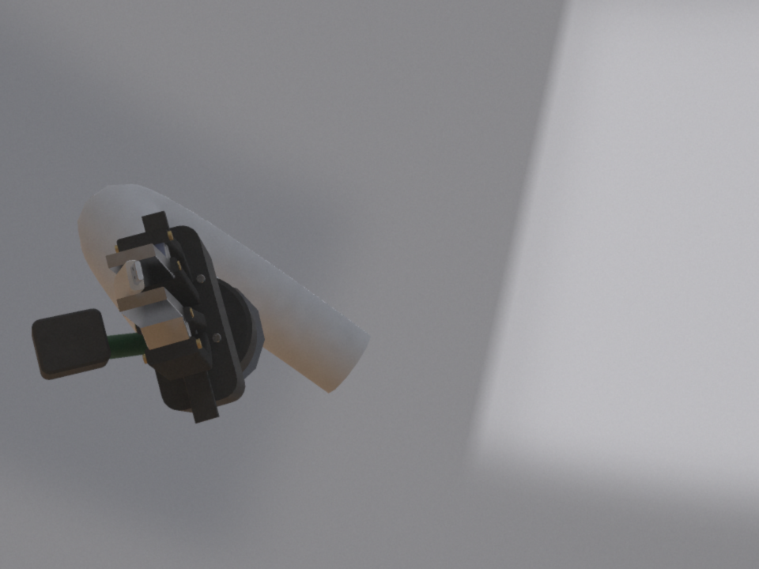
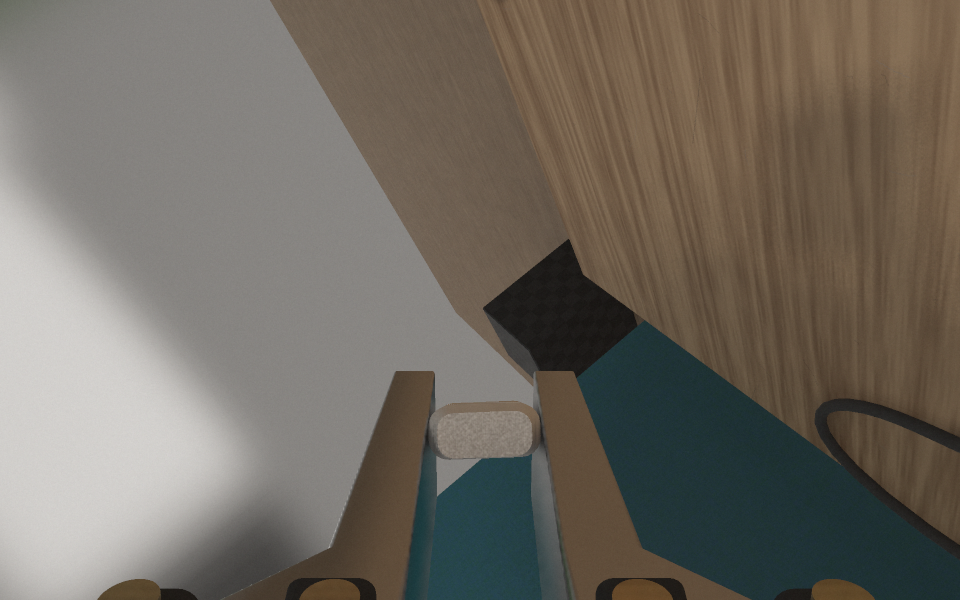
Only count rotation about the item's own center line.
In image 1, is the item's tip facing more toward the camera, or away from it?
toward

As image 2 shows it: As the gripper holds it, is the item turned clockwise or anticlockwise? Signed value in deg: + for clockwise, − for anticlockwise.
-2

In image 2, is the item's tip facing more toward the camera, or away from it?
away
